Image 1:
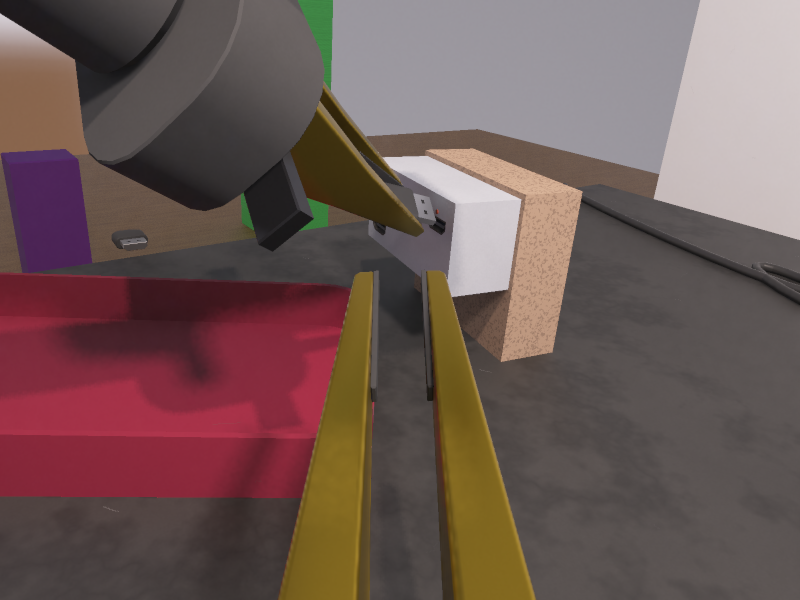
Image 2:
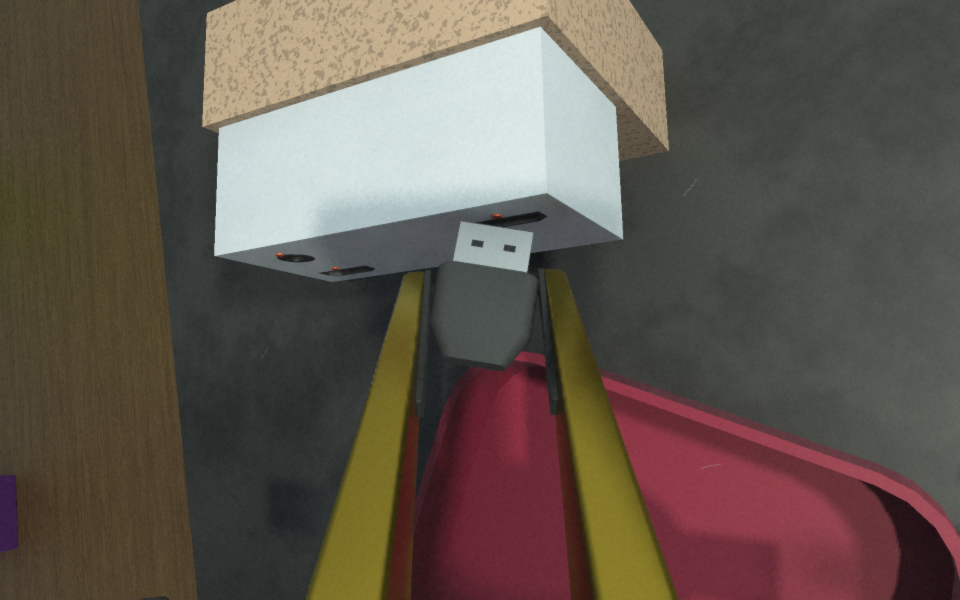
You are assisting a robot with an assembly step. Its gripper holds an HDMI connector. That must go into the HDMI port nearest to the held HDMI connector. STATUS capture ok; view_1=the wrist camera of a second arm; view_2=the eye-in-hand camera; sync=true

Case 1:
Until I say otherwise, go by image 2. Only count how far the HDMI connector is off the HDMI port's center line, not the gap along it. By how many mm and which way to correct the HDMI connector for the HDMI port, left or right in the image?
2.6 mm right
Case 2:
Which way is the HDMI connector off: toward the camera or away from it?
Toward the camera, 4.3 mm.
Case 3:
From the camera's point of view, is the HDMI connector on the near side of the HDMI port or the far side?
The near side.
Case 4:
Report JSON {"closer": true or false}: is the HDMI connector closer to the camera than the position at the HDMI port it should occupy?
{"closer": true}
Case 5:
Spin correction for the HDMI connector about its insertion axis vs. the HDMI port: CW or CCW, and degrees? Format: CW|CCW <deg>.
CCW 29
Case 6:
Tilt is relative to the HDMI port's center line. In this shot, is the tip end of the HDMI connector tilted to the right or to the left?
It's tilted to the right.
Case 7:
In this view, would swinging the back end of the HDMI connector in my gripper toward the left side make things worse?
Yes
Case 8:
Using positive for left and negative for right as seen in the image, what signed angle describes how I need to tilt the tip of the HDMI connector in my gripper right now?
10°
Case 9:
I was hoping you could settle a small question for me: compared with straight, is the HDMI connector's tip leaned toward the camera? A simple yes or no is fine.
No
